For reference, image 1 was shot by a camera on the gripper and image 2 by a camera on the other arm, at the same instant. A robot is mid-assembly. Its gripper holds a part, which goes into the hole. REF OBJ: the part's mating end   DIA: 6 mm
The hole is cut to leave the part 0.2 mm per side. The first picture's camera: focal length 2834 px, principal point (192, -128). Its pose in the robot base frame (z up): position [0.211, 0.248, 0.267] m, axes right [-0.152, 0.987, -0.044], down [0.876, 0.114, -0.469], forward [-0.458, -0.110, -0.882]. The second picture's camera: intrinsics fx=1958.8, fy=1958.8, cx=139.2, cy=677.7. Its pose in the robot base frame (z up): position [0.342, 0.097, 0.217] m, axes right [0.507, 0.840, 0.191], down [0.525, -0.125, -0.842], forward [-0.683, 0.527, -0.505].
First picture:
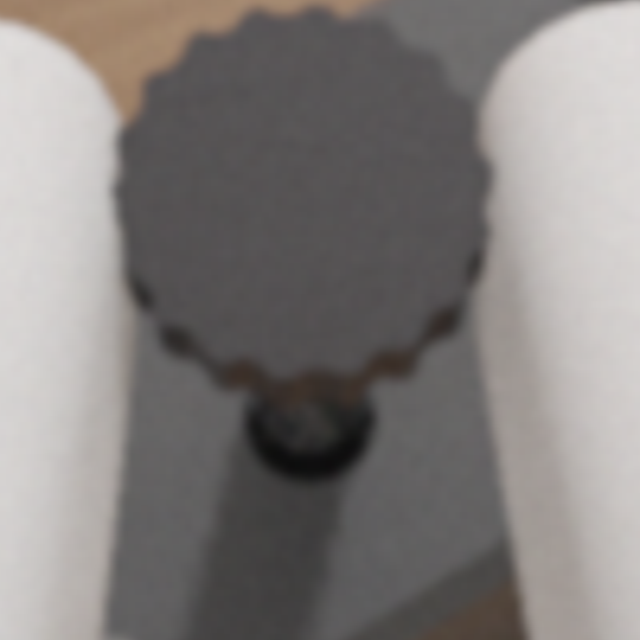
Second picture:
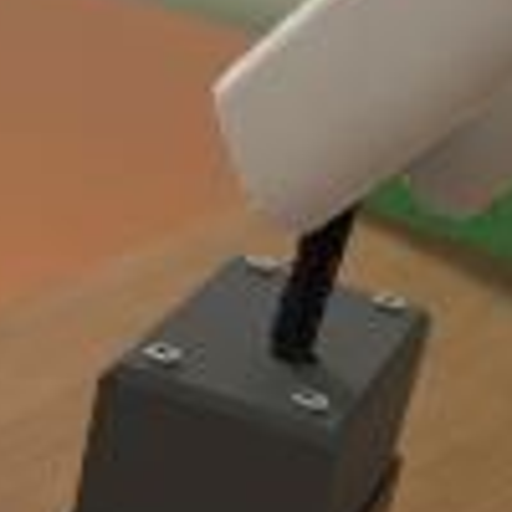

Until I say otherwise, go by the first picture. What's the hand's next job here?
Tilt the part's back end 5° further from the camera, pivoting on its tip. Move the part 1.2 mm nearer to the camera. Then guide it straight in.
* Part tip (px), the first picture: (307, 386)
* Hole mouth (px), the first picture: (309, 418)
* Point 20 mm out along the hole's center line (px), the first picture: (305, 275)
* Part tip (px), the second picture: (289, 342)
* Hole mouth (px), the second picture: (294, 355)
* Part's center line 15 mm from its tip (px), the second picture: (327, 227)
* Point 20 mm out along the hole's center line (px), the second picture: (335, 194)
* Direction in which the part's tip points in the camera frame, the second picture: [-0.25, 0.79, 0.56]
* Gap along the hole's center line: 1.1 mm
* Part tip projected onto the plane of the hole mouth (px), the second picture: (287, 351)
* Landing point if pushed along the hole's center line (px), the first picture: (308, 394)
